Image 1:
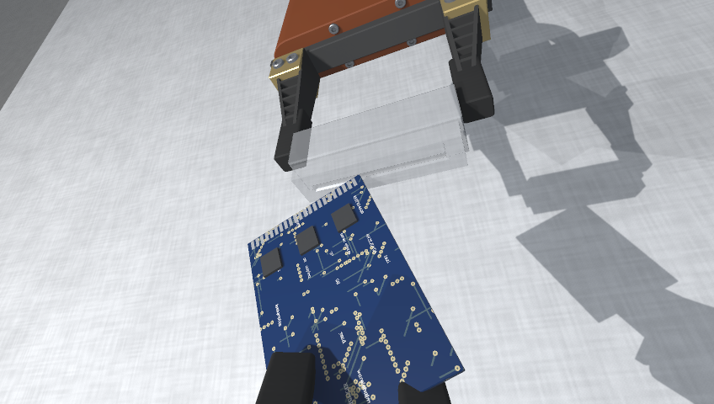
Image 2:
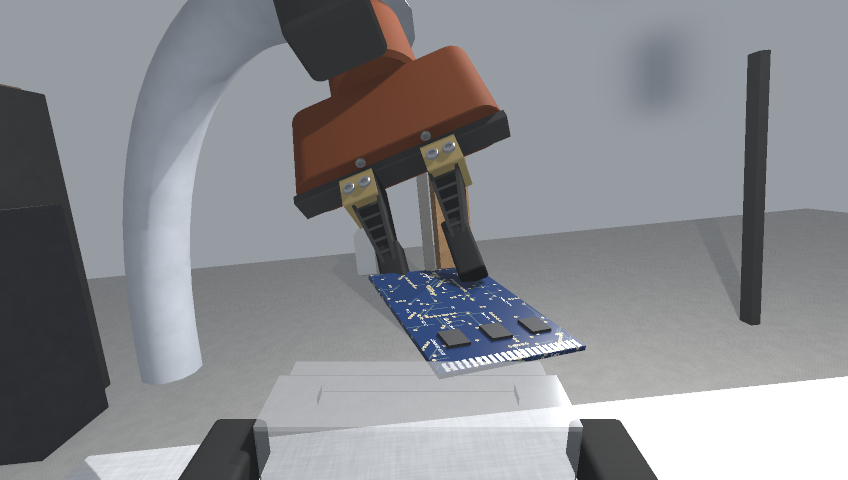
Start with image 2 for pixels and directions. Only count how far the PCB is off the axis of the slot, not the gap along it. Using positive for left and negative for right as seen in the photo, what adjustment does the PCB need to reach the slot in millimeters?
+26.6 mm
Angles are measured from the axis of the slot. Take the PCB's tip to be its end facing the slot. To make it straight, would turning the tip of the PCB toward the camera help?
Yes
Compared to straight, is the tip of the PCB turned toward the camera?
No
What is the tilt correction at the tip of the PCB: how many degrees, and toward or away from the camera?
5.1° toward the camera
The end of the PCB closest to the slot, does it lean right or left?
It leans right.
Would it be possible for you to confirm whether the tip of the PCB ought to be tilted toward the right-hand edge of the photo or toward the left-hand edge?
It ought to be tilted toward the left-hand edge.
